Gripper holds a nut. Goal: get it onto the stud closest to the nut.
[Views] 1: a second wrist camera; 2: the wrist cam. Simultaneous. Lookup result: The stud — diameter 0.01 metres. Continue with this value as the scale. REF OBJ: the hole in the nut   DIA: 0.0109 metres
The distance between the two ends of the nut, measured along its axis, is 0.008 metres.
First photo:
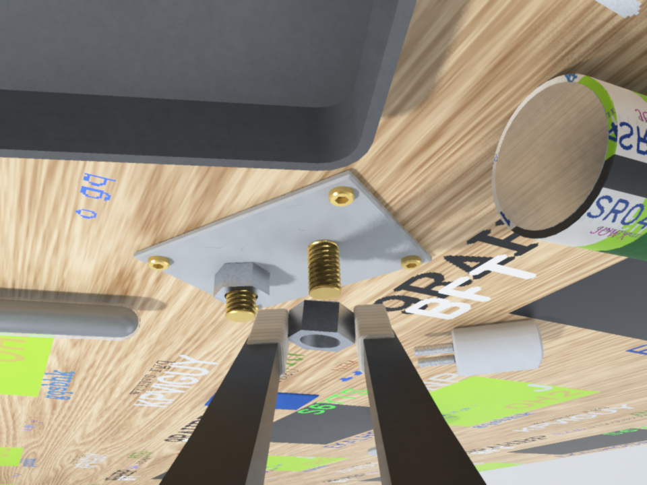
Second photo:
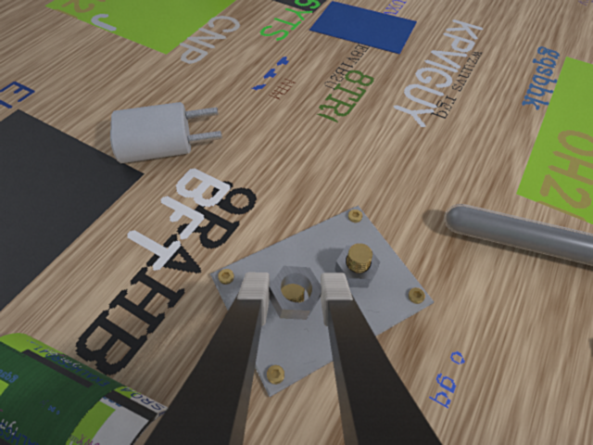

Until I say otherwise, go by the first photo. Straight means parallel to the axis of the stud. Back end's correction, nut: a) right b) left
a

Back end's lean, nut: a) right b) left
b

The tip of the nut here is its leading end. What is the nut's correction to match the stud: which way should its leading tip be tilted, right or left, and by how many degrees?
Left, 7 degrees

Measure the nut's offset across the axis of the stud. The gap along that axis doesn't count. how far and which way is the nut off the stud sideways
1 mm left

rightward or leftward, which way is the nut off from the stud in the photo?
leftward

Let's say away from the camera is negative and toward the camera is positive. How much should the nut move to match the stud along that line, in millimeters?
-8 mm

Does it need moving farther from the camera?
Yes.

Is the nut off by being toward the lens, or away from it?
Toward the lens, 8 mm.
